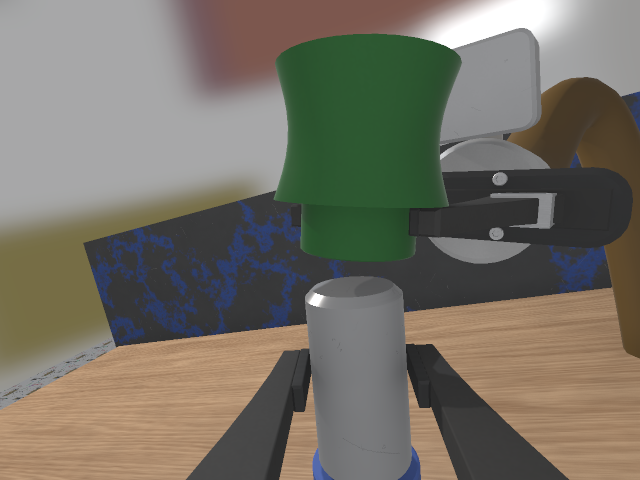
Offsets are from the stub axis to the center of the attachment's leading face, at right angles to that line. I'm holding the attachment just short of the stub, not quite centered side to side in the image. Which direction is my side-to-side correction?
Leftward.
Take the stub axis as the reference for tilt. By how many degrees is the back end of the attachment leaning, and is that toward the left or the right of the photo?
7°, toward the right.
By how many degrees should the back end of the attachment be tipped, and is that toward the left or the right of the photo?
7°, toward the left.
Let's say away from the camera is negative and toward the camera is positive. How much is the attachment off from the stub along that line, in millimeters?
-3.5 mm
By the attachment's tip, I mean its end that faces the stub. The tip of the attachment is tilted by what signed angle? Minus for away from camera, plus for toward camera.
-2°
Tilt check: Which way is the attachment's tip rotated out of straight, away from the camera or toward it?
The tip is rotated 2° away from the camera.
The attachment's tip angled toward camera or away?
away
